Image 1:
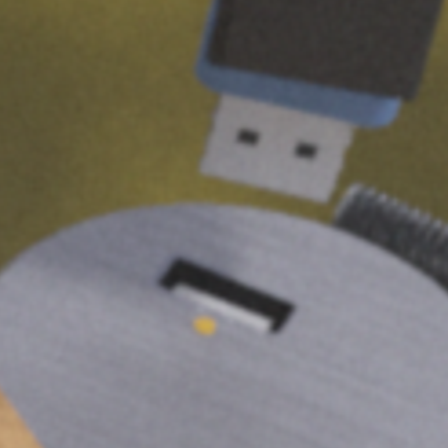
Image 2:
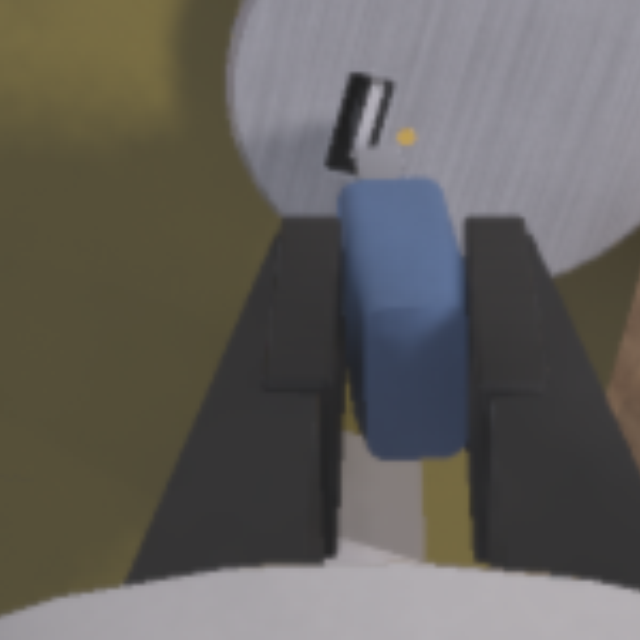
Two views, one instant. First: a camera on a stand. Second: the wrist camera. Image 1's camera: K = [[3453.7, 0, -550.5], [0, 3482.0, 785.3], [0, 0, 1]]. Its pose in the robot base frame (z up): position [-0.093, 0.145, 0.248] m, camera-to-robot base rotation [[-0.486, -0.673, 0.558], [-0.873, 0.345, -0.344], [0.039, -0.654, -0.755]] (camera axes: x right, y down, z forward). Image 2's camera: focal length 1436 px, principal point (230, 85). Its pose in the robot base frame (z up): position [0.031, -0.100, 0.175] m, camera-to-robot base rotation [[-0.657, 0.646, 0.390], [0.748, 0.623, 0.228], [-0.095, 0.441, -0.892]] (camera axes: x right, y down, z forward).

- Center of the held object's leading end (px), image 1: (266, 172)
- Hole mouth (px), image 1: (226, 295)
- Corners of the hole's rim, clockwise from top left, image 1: (176, 255), (299, 305), (278, 336), (154, 286)
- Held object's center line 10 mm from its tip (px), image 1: (292, 91)
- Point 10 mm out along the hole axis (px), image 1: (249, 213)
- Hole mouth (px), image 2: (359, 125)
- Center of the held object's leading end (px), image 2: (378, 198)
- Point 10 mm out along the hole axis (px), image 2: (357, 169)
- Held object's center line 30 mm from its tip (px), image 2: (413, 373)
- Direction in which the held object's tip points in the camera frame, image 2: [0.00, -0.41, 0.91]
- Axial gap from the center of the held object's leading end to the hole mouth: 16.7 mm
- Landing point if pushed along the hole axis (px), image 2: (378, 121)
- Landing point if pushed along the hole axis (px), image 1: (227, 311)

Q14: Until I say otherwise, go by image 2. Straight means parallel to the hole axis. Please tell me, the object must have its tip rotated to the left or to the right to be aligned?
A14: To the right.

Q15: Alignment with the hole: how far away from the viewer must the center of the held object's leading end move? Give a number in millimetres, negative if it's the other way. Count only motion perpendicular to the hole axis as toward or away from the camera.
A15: +0.5

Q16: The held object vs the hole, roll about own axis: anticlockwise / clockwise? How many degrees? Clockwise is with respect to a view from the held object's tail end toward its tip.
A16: Anticlockwise, 15°

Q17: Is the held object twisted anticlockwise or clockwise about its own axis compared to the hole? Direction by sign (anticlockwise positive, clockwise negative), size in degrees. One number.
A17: +15

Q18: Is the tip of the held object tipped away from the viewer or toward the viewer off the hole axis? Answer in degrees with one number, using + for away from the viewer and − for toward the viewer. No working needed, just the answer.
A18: +2

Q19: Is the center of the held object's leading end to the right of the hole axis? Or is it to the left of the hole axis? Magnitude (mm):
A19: Right, 2.2 mm

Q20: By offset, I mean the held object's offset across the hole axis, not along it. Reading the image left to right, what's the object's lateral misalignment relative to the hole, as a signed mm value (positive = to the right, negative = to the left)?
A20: +2.2 mm

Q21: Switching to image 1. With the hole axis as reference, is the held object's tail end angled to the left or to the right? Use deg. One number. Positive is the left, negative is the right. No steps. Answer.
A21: -2
